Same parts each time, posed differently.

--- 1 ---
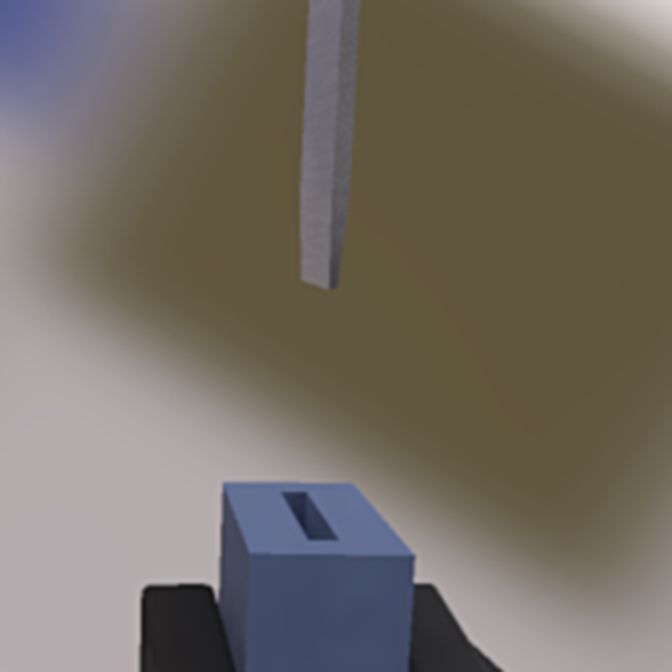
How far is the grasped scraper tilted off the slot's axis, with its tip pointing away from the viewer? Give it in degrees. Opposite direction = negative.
-0.1
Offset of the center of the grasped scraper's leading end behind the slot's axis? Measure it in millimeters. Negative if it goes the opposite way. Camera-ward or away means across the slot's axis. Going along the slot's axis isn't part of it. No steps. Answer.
0
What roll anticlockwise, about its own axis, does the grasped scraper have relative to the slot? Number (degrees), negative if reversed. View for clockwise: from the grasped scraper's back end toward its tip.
0.0

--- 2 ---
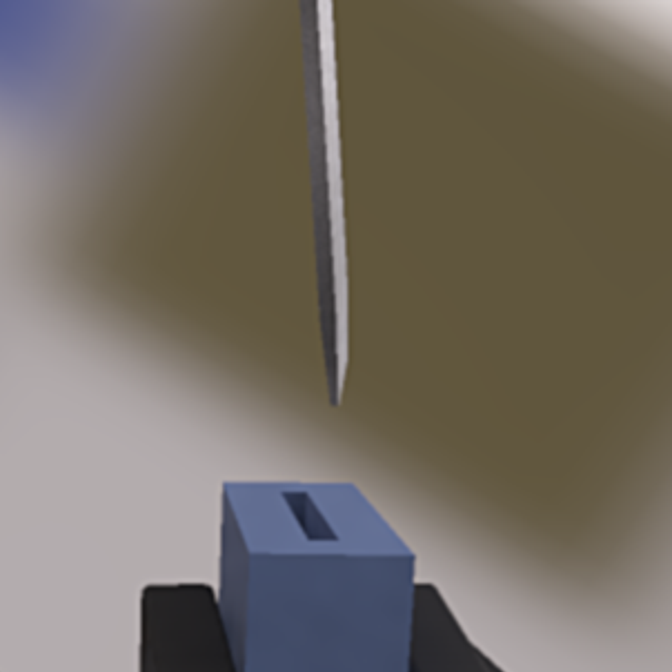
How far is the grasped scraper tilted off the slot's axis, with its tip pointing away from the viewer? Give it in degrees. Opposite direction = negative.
+6.0
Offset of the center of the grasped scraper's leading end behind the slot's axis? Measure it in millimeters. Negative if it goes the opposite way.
+1
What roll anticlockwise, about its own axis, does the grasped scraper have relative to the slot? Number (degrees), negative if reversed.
-10.4

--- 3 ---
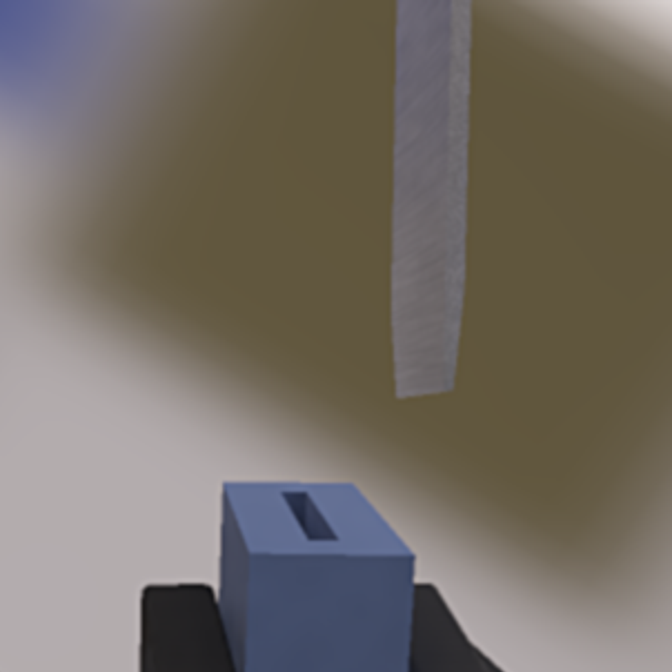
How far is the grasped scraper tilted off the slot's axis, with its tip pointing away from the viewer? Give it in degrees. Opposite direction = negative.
-8.0
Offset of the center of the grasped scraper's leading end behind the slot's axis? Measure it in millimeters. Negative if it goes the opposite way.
-12
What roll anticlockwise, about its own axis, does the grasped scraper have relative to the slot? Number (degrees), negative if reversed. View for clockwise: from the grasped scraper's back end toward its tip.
0.0

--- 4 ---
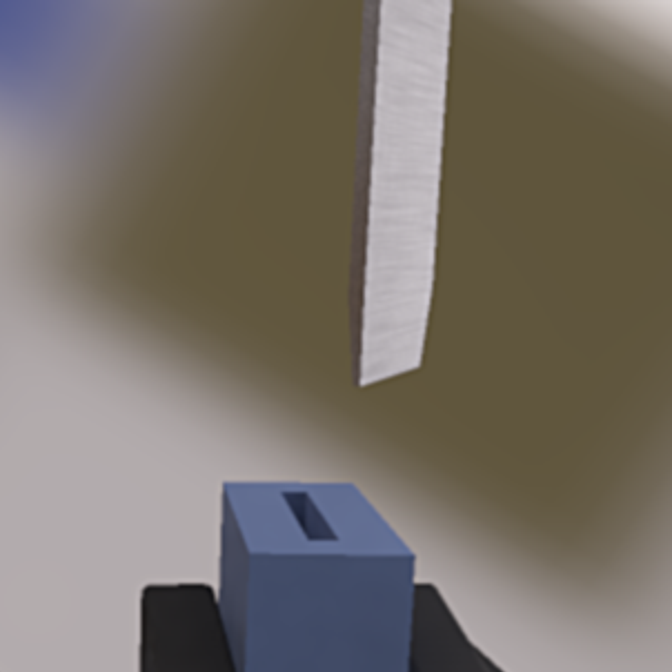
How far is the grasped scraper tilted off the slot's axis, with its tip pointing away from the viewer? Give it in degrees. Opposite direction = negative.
+0.1
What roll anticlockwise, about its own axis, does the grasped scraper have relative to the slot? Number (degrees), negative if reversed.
-25.6

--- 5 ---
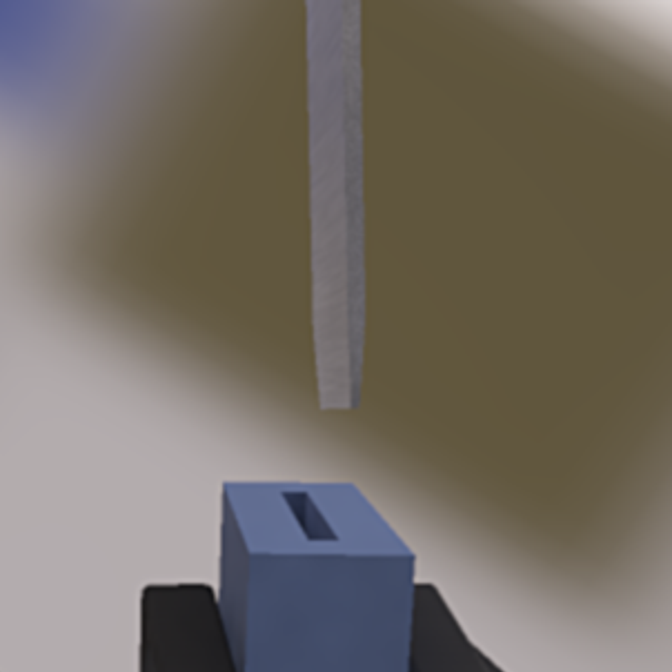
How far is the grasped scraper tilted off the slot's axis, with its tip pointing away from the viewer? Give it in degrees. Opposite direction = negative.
-6.8
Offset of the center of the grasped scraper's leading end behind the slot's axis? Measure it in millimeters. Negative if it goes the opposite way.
-3
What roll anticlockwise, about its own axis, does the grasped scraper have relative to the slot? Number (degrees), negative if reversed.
0.0

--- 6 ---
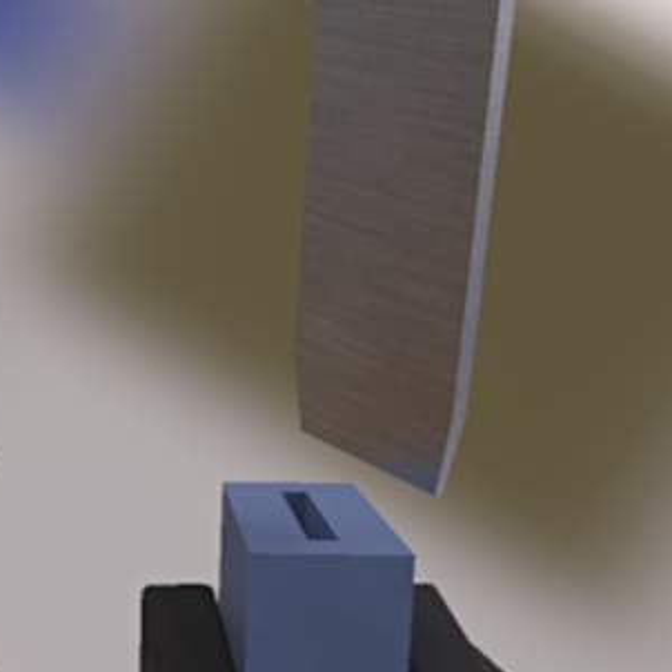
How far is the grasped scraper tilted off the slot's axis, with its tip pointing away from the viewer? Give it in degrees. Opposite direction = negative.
+11.6
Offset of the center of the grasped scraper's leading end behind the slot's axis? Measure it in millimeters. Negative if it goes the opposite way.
-1
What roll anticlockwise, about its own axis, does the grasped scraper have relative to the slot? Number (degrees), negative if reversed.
+30.4

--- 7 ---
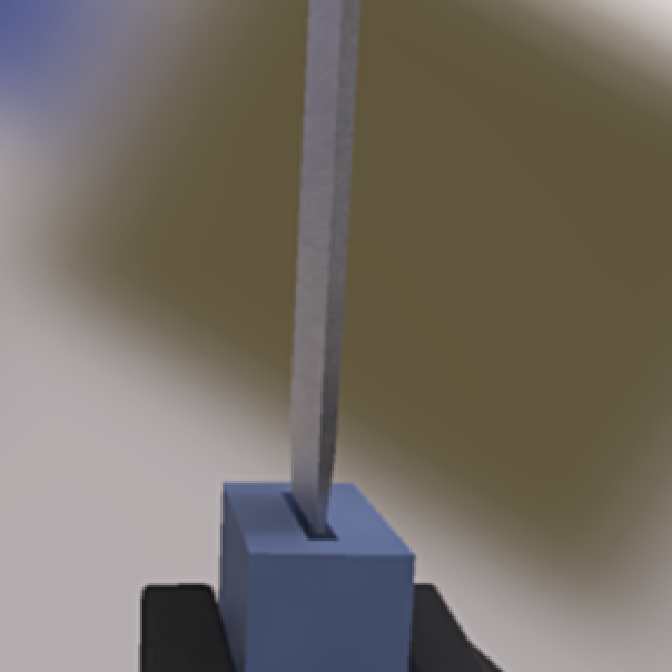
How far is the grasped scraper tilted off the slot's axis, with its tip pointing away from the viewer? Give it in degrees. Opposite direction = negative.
0.0
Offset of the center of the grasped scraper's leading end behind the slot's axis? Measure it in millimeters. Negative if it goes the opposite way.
0
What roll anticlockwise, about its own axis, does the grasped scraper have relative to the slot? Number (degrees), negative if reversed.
0.0

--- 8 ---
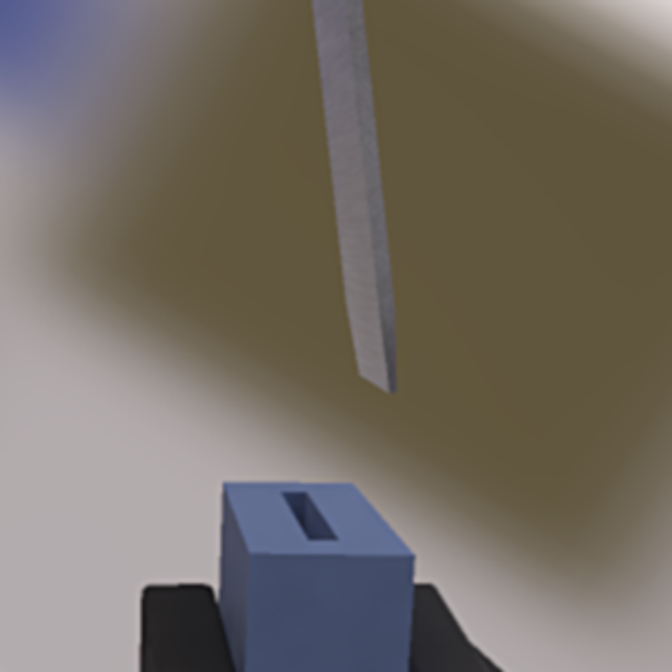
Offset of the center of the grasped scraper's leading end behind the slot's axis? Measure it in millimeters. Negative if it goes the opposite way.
+14
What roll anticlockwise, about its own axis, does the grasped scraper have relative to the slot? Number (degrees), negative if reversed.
-0.7
